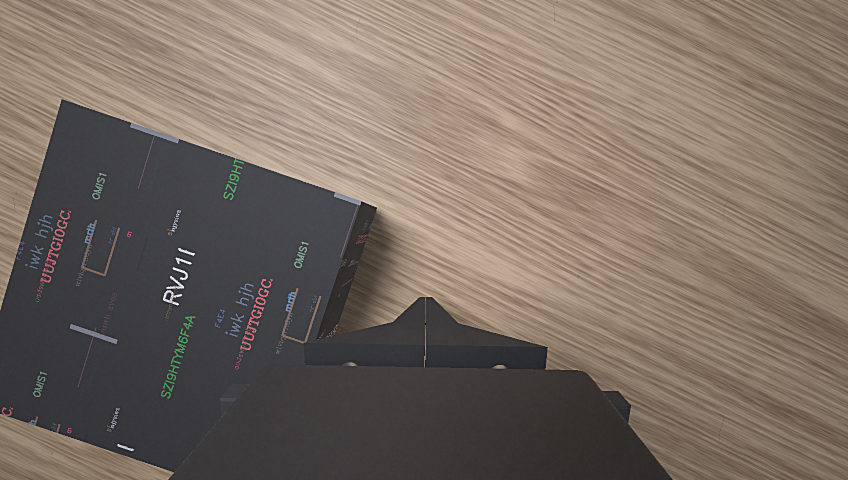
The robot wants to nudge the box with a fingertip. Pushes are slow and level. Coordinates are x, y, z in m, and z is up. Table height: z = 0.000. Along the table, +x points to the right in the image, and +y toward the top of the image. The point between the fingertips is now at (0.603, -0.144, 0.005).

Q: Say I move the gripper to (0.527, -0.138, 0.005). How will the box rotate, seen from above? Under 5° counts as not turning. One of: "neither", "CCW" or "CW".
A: neither
